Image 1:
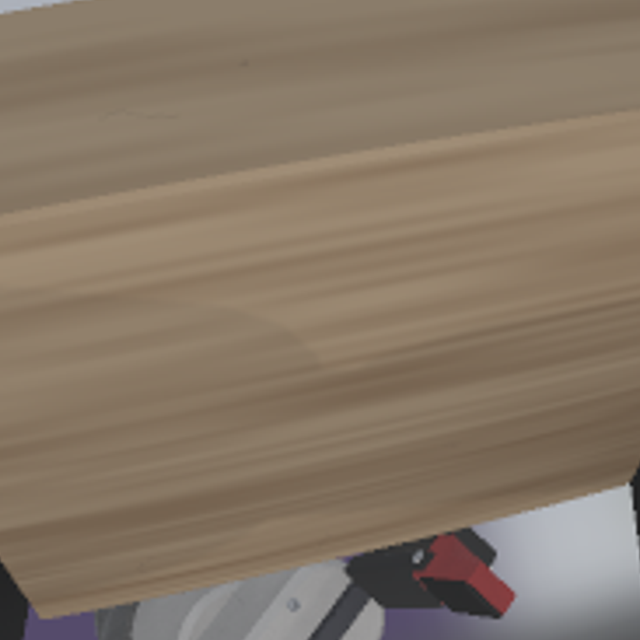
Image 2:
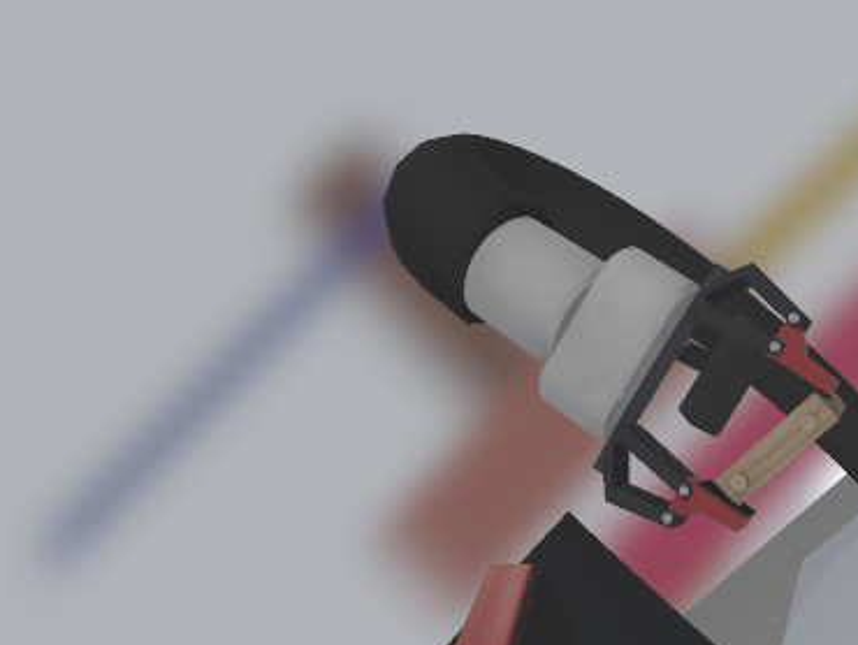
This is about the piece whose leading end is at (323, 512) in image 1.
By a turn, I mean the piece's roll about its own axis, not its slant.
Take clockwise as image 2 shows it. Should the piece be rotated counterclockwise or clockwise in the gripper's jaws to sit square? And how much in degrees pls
counterclockwise, 16 deg
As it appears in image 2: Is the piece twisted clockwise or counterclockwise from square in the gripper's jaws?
clockwise
